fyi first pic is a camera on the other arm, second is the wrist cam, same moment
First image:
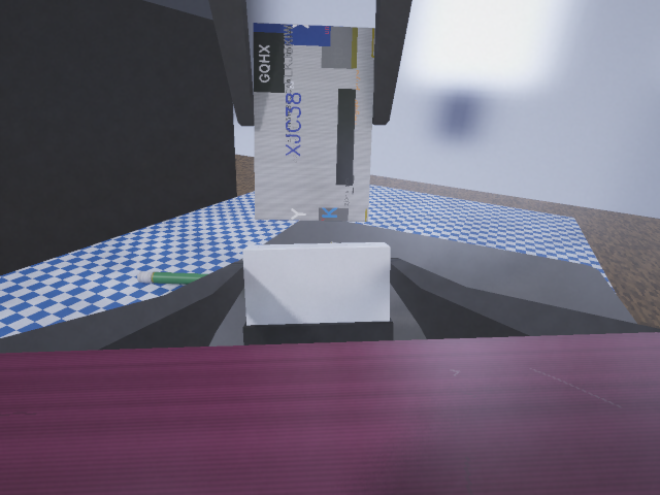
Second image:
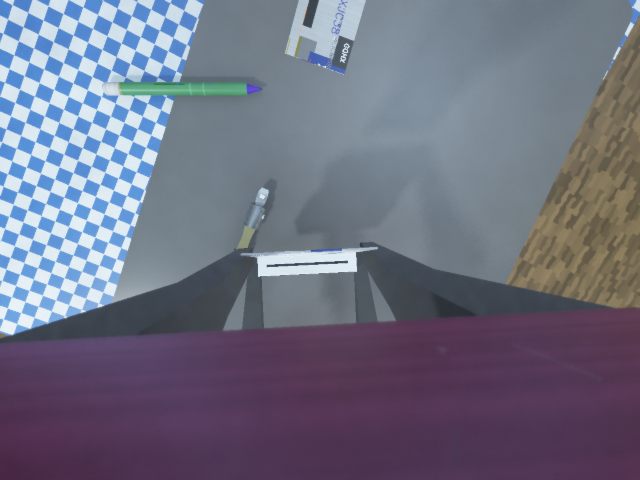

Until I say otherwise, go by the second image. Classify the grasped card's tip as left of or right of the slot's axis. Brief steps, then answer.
Leading end at (303, 255), slot at (307, 263)
Gap along the axis ≈ 11.2 mm
Pushed straight in, it lands at (303, 255)
Its miss has a component of 3.6 px left
Scale that way ≈ 1.49 px/mm
Offset = 3.6 / 1.49 = 2.4 mm
So: left
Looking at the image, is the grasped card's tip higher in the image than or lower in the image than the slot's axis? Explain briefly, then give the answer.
Leading end at (303, 255), slot at (307, 263)
Gap along the axis ≈ 11.2 mm
Pushed straight in, it lands at (303, 255)
Its miss has a component of 8.6 px up in the image
Scale that way ≈ 1.49 px/mm
Offset = 8.6 / 1.49 = 5.8 mm
So: higher
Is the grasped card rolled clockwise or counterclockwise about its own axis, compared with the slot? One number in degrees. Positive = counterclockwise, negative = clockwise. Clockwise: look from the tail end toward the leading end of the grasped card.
0
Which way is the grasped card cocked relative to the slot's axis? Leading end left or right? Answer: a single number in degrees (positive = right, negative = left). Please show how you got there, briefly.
Leading end at (303, 255)
50 mm back along its center line: (306, 253)
If it were straight, that would be at (302, 253)
The difference has a component of 4.1 px right
At about 2.02 px/mm, that's 4.1 / 2.02 = 2.0 mm
Its tail end leans asin(2.0 / 50) = 2° that way, so its leading end points left
So: -2
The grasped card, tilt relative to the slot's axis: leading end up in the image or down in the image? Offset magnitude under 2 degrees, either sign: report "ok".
ok
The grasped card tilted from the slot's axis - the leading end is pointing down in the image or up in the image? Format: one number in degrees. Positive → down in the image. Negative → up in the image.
0
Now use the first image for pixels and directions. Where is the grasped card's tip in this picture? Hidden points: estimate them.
(311, 220)
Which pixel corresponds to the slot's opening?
(316, 245)
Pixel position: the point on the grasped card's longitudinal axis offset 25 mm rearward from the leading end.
(312, 167)
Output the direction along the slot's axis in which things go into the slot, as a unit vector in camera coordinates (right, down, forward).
[0.02, 0.99, 0.16]
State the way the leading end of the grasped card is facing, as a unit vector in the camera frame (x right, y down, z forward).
[-0.02, 0.99, 0.16]
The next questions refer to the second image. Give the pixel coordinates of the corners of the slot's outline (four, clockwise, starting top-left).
(267, 264), (347, 260), (347, 263), (267, 267)
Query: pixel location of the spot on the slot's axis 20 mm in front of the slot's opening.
(307, 264)
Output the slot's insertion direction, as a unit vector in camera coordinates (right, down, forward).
[-0.04, 0.06, 1.00]
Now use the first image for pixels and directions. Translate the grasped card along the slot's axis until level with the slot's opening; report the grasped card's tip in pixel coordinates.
(312, 243)
